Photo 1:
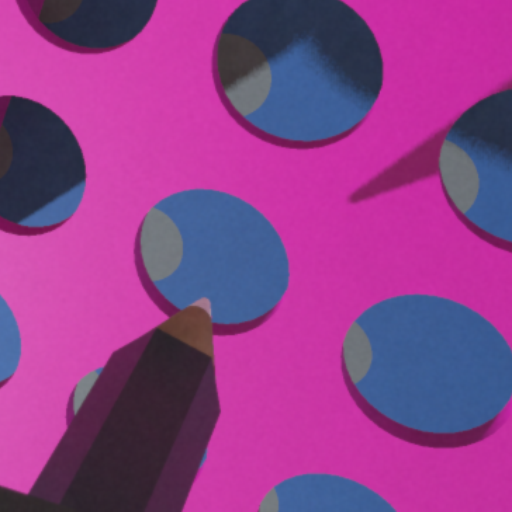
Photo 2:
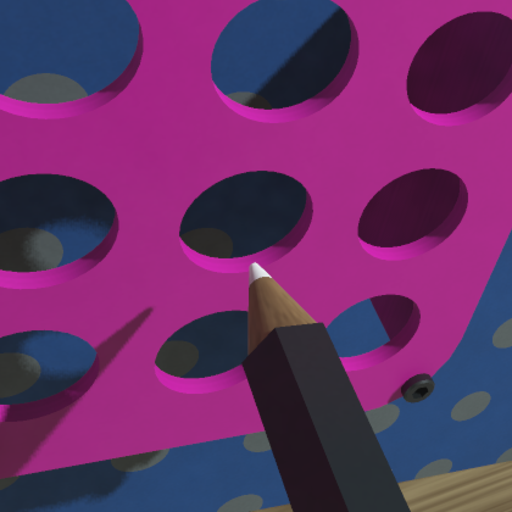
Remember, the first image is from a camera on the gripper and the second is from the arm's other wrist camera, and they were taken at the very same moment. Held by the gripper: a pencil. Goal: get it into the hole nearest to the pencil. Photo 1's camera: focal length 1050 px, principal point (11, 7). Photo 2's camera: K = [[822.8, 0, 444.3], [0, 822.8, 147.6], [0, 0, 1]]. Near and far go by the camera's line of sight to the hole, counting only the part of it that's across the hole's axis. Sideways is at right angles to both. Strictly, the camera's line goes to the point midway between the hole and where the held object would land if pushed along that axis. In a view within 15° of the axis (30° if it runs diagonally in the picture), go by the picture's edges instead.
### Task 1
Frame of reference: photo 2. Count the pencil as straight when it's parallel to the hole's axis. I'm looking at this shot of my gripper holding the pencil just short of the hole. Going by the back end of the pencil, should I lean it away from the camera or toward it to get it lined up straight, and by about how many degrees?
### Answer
Away from the camera, 2°

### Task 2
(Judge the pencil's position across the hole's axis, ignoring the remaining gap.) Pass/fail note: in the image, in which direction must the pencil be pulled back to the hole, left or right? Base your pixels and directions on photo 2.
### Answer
Right

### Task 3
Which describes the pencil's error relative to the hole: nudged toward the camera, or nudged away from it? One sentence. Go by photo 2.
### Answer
It's nudged toward the camera.

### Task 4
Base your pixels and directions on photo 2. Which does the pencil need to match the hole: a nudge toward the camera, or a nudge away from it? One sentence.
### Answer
It needs a nudge away from the camera.

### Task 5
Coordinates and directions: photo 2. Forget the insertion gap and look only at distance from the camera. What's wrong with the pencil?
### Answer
Too close to the camera.
